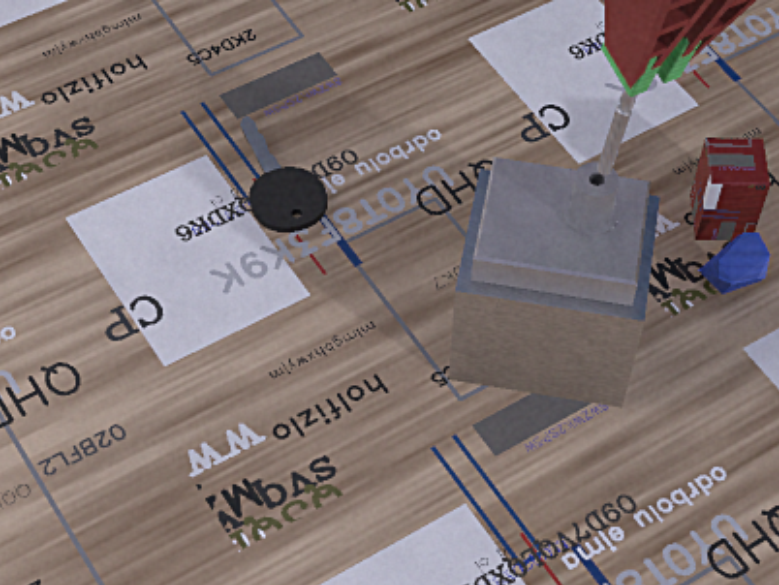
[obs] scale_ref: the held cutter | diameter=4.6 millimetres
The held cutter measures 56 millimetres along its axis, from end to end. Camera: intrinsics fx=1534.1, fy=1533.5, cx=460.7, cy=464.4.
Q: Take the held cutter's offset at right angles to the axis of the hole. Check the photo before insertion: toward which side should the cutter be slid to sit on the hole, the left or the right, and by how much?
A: The left, 1.5 mm

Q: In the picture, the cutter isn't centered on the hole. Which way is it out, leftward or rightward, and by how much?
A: Rightward, 1.5 mm

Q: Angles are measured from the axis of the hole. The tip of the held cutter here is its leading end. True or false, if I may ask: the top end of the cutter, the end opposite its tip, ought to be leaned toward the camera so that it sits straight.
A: True

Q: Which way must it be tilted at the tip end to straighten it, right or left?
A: right

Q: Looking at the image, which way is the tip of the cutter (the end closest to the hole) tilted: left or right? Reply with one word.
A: left

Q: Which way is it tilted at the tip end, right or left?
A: left

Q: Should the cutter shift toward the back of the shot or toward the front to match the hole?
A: Toward the front

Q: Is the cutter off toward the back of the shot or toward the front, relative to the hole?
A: Toward the back

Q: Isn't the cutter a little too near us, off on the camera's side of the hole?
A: No
